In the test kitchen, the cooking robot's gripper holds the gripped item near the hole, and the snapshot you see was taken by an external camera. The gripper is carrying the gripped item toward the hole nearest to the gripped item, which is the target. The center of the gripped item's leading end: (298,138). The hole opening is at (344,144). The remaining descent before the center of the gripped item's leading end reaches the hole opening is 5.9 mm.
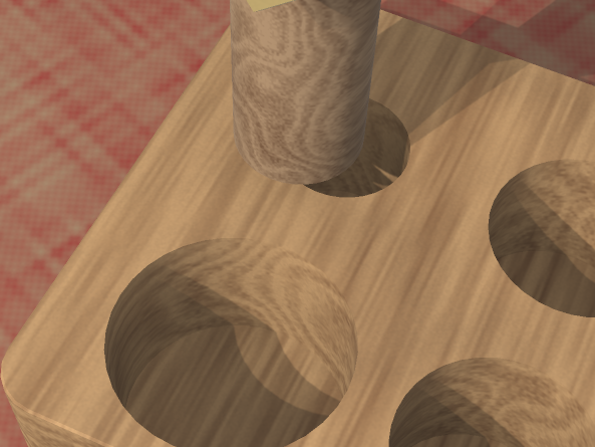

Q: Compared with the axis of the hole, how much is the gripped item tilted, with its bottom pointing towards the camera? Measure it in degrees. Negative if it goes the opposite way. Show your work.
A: Bottom at (298,138)
30 mm back along its center line: (303,39)
If it were straight, that would be at (303,39)
The difference has a component of 0.0 px further from the camera
At about 3.67 px/mm, that's 0.0 / 3.67 = 0.0 mm
Its rear end leans asin(0.0 / 30) = 0° that way
Final answer: 0
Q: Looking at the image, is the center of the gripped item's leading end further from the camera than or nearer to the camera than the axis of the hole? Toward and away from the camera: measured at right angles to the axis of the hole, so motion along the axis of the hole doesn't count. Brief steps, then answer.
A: Bottom at (298,138), hole at (344,144)
Gap along the axis ≈ 5.9 mm
Pushed straight in, it lands at (297,155)
Its miss has a component of 15.0 px nearer to the camera
Scale that way ≈ 3.42 px/mm
Offset = 15.0 / 3.42 = 4.4 mm
Final answer: Nearer
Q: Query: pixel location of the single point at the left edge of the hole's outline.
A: (277,138)
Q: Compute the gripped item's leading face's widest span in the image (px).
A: 112 px
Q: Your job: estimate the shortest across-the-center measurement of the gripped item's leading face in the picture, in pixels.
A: 86 px
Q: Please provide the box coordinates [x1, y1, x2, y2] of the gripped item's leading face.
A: [242, 96, 354, 182]
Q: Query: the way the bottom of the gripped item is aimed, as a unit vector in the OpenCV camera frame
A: [-0.05, 0.49, 0.87]
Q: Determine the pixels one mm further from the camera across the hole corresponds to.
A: 3.4
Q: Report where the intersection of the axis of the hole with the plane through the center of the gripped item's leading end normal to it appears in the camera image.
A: (346,126)
